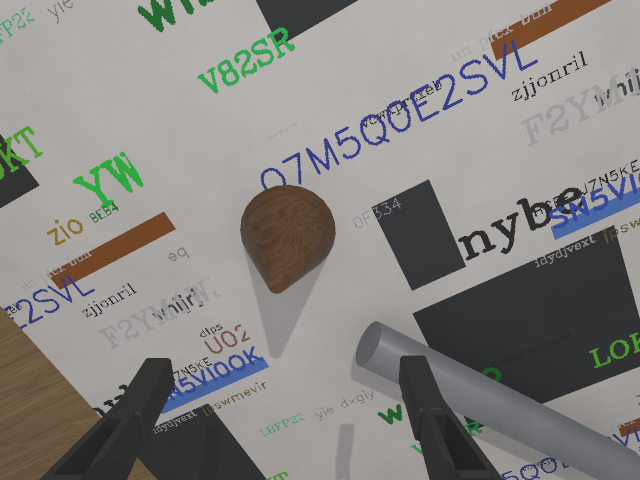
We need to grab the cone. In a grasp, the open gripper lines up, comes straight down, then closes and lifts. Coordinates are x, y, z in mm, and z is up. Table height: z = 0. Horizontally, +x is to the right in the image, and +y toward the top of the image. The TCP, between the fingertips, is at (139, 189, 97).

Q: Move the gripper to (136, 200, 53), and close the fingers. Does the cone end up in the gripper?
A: Yes

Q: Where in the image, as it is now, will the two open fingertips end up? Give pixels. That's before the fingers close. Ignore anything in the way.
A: (199, 275) and (371, 273)

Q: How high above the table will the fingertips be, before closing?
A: 53 mm

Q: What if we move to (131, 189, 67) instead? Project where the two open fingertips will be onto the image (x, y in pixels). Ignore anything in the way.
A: (177, 318) and (359, 316)
